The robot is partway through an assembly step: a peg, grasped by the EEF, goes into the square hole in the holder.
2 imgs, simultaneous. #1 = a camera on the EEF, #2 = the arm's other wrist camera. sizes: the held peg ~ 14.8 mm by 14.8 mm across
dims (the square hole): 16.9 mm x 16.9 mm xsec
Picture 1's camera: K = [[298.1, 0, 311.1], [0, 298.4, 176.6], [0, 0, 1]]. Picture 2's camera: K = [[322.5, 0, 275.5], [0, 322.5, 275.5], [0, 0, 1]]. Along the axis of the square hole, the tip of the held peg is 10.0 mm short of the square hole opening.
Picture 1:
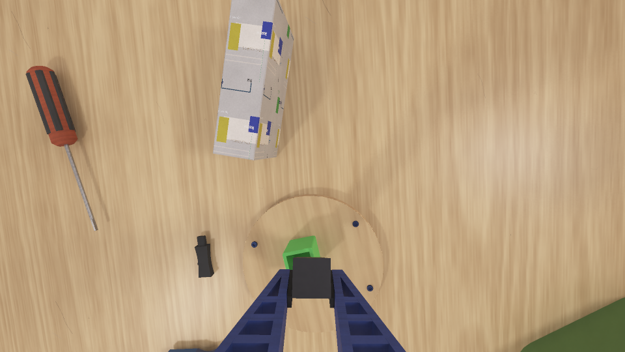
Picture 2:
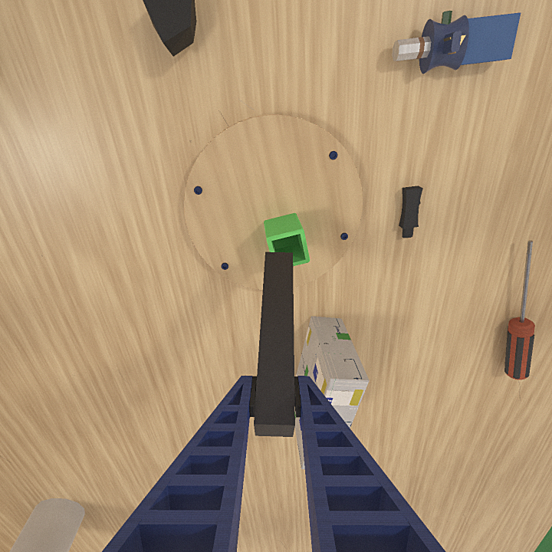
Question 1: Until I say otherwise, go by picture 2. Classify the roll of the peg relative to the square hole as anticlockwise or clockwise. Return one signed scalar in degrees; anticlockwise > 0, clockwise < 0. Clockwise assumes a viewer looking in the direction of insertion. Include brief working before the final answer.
Across its tip, its midline runs from x=265, y=261 to x=292, y=262
Matched to the square hole, that would run from x=265, y=263 to x=292, y=260
So it's rolled about 13° clockwise
Final answer: -13

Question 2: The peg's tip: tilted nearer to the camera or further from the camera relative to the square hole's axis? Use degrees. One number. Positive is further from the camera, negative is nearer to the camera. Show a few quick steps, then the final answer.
Tip at x=278, y=261
50 mm back along its center line: x=276, y=341
If it were straight, that would be at x=290, y=314
The difference has a component of 28.4 px further from the camera
At about 1.83 px/mm, that's 28.4 / 1.83 = 15.5 mm
Its back end leans asin(15.5 / 50) = 18° that way, so its tip points nearer to the camera
Final answer: -18

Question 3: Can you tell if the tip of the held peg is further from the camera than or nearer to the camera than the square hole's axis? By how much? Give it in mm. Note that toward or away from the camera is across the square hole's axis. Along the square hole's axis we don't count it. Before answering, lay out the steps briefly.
Picture 2: tip at x=278, y=261, square hole at x=288, y=250
Picture 1: tip at x=308, y=268, square hole at x=300, y=265
Let g be the gap along the axis, d the offset away from picture 2's camera, and s the offset to the right in picture 2
s ≈ -7.1 mm
In picture 2 it looks 4.4 mm out along the axis: 0.42 g + 0.9 d + 0.04 s = 4.4
In picture 1 it looks 0.2 mm out along the axis: 0.39 g - 0.79 d + 0.48 s = 0.2
Solving: g = 10.2 mm, d = 0.5 mm
Final answer: further, 0.5 mm

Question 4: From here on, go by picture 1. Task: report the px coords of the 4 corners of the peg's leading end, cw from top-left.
x=297, y=256, x=319, y=257, x=319, y=280, x=297, y=279

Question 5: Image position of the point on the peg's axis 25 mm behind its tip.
x=309, y=270

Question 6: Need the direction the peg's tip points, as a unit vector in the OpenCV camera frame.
[-0.02, 0.25, 0.97]

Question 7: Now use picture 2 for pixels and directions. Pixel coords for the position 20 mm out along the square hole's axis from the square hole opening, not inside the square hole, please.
x=293, y=266

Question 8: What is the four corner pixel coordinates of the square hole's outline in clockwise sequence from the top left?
x=271, y=240, x=300, y=233, x=305, y=259, x=277, y=266

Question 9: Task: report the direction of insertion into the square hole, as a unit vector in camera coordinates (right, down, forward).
[-0.09, -0.48, 0.87]

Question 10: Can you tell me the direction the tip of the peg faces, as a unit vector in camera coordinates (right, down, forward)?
[0.03, -0.75, 0.66]

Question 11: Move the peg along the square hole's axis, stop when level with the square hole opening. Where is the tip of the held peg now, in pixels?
x=277, y=254

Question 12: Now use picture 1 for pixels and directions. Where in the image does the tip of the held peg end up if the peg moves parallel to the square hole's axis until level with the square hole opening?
x=309, y=262
